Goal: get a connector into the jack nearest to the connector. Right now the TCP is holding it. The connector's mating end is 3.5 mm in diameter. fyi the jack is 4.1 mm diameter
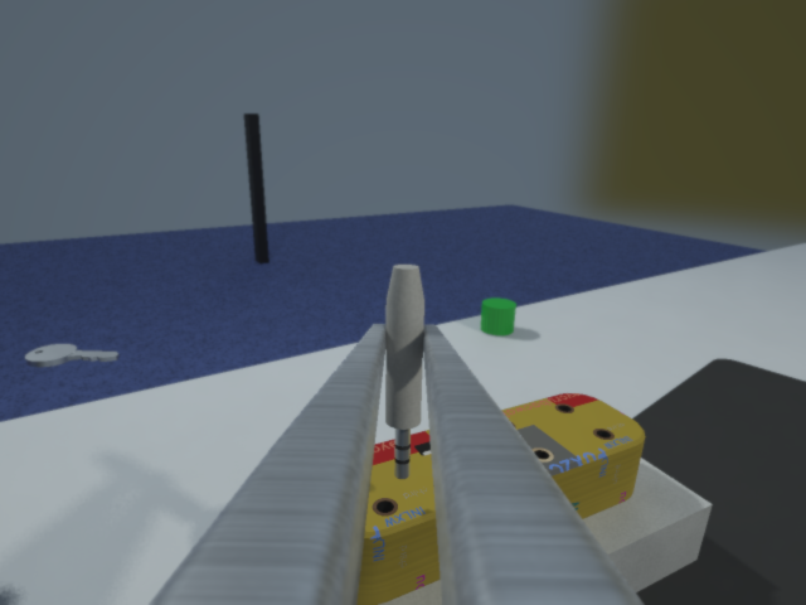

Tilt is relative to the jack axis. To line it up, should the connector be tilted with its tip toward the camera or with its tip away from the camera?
Tilt it 5° with its tip away from the camera.
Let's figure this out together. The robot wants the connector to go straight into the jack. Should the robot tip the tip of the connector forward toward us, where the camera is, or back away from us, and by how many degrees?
Back away from us, 5 degrees.
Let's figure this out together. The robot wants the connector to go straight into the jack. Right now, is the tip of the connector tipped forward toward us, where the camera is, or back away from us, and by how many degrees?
Forward toward us, 5 degrees.
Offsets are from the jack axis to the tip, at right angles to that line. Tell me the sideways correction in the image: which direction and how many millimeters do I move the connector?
Left, 4 mm
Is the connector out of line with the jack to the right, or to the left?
right
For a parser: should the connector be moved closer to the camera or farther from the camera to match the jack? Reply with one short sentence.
It should be moved closer to the camera.
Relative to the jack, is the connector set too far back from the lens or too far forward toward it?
Too far back from the lens, 2 mm.
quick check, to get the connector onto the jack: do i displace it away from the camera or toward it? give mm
toward the camera, 2 mm
